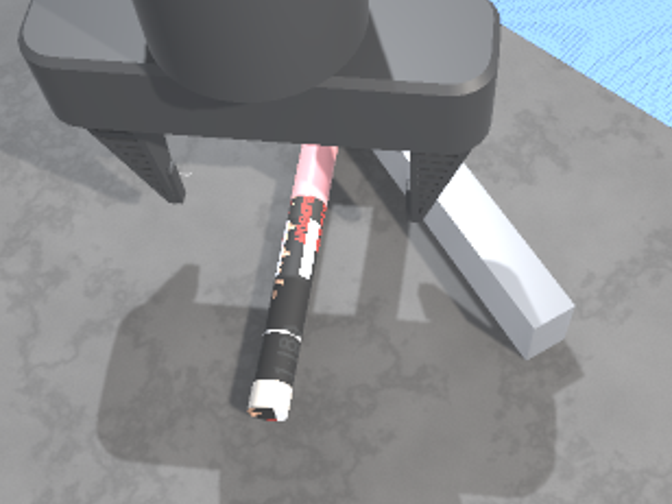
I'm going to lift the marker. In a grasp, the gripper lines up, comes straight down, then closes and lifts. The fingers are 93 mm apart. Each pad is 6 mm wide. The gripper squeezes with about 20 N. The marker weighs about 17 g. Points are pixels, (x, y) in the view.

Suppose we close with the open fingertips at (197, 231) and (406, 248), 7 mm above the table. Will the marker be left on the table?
No
